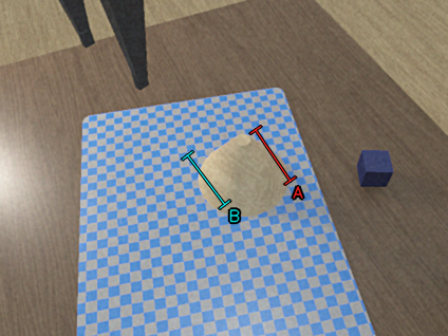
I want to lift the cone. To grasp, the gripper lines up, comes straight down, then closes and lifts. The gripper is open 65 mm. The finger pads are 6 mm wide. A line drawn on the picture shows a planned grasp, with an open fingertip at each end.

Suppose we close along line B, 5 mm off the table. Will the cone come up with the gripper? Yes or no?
No
